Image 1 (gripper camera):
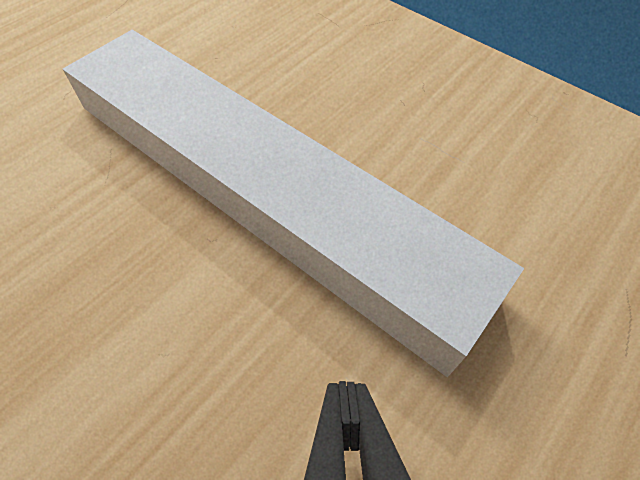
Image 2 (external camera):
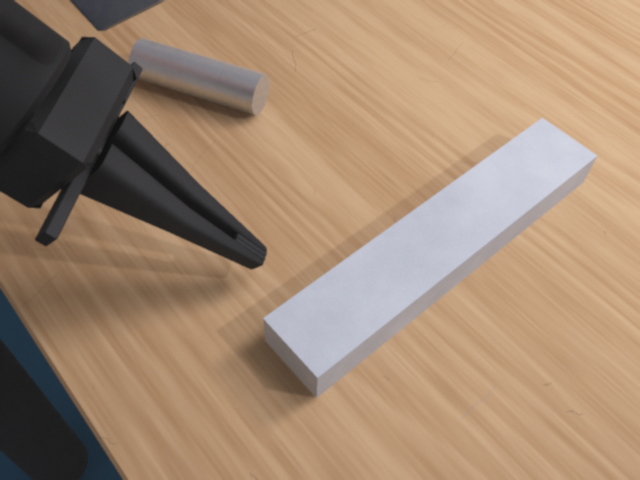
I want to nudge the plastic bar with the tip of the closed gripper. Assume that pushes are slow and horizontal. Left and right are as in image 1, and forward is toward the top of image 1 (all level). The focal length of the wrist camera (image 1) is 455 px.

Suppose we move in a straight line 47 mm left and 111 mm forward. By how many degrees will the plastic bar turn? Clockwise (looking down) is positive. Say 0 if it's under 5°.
0

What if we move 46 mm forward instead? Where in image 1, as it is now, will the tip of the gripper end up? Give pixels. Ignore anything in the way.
[342, 270]

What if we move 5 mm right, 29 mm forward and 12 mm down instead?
[354, 324]
